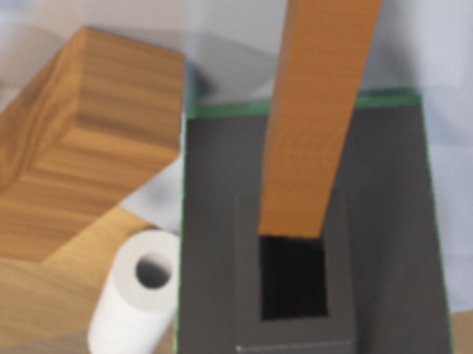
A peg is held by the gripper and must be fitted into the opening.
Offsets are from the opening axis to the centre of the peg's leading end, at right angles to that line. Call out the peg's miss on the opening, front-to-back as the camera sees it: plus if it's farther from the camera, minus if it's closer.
+13.3 mm
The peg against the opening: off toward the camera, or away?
away
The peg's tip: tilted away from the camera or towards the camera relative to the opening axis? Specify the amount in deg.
Towards, 5.3 degrees
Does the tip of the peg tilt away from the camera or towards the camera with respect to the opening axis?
Towards
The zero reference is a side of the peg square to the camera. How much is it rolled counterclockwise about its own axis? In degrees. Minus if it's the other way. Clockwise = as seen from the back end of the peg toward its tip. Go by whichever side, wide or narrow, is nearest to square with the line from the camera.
8.6
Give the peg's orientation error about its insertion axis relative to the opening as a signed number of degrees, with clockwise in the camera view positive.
3.9°
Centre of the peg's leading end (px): (290, 190)
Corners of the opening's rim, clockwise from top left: (261, 215), (323, 211), (328, 314), (262, 319)
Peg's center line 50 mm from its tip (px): (317, 59)
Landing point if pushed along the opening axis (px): (292, 205)
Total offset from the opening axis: 0.0134 m
